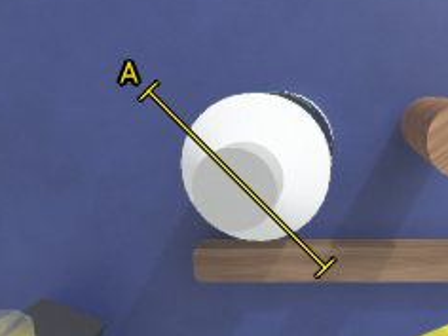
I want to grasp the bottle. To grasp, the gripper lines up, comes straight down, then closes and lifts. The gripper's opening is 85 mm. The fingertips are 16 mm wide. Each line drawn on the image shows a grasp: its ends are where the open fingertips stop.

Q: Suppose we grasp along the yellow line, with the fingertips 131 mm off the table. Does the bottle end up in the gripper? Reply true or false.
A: true
